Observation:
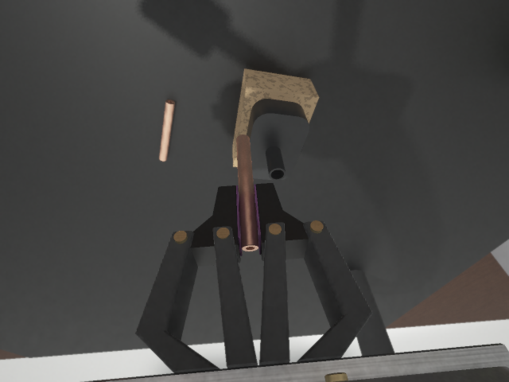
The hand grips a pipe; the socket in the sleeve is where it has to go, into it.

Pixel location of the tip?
(242, 139)

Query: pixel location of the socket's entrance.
(277, 174)

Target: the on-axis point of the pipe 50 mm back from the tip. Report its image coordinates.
(248, 226)

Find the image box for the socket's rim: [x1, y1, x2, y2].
[270, 169, 283, 179]

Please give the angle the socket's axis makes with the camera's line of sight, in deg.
45 degrees

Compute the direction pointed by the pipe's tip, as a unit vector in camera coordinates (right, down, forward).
[-0.07, -0.84, 0.54]

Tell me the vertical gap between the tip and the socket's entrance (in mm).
11.9 mm

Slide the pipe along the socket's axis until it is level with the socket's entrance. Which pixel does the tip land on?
(242, 126)

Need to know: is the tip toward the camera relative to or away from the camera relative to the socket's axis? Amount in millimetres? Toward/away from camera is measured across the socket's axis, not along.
Toward, 41.4 mm

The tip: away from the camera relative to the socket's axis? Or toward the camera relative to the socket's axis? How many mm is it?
Toward, 41.4 mm

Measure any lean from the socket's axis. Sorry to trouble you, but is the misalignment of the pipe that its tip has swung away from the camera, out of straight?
No

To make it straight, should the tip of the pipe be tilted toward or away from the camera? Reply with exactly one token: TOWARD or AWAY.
AWAY

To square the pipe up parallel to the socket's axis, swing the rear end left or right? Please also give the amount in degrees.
Right, 1 degree
